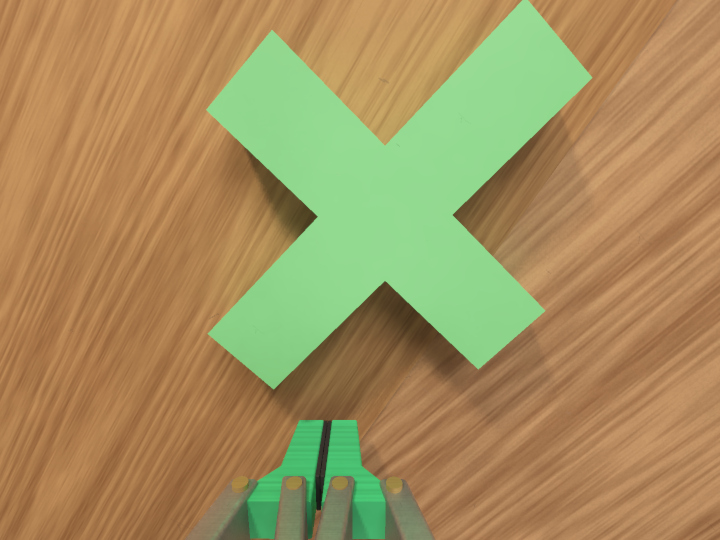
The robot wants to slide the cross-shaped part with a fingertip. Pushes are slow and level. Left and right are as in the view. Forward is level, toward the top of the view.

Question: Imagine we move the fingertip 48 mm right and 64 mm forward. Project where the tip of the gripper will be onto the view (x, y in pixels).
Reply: [472, 263]

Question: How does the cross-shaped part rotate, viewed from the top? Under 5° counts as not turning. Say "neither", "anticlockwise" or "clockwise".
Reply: anticlockwise
